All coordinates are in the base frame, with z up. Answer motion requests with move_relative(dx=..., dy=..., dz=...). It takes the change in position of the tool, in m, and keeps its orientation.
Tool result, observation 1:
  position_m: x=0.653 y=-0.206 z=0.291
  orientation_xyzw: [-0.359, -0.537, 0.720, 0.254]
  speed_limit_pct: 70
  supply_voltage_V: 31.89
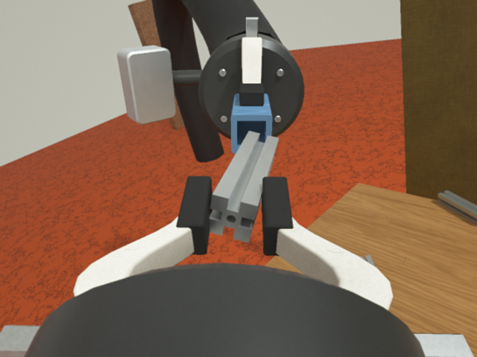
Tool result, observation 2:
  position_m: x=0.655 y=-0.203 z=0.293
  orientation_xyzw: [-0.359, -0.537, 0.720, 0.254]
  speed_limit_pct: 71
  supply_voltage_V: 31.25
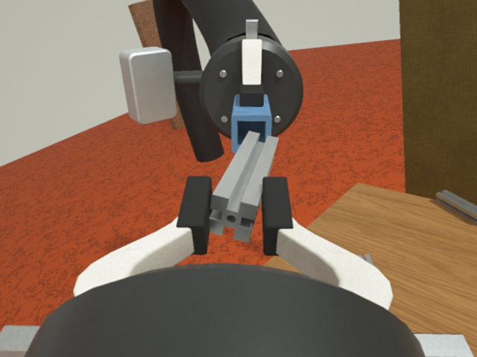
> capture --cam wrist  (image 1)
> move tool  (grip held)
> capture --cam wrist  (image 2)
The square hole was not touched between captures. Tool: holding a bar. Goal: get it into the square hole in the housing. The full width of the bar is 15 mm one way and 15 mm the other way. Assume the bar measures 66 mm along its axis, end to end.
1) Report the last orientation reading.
[-0.359, -0.537, 0.720, 0.254]
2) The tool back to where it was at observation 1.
move_relative(dx=-0.002, dy=-0.003, dz=-0.002)
